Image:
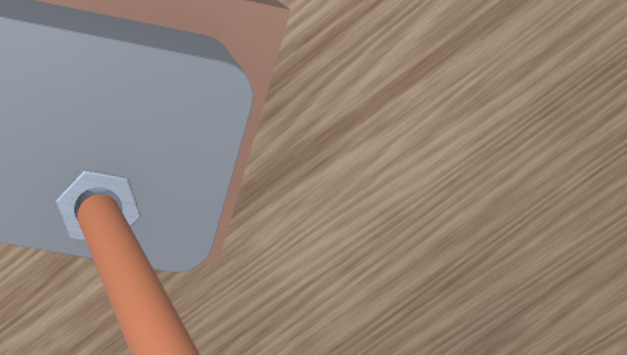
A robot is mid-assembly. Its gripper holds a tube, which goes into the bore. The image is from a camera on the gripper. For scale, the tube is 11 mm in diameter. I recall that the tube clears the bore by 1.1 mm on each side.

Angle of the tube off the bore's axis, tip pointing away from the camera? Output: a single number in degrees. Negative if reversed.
1
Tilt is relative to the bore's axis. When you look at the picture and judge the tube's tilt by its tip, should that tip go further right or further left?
The tip should go further right.
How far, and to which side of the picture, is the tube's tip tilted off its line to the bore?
11° to the left
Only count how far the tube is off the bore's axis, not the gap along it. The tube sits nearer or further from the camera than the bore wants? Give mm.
Nearer, 4.6 mm.
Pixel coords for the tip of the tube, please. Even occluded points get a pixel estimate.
(98, 214)
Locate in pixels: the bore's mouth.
(98, 209)
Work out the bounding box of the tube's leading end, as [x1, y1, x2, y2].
[77, 194, 119, 234]
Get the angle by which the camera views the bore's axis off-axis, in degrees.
27
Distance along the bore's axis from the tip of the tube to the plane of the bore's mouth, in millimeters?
11.9 mm
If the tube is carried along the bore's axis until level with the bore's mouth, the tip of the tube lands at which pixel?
(98, 193)
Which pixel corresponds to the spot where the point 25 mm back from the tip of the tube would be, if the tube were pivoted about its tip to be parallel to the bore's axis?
(99, 266)
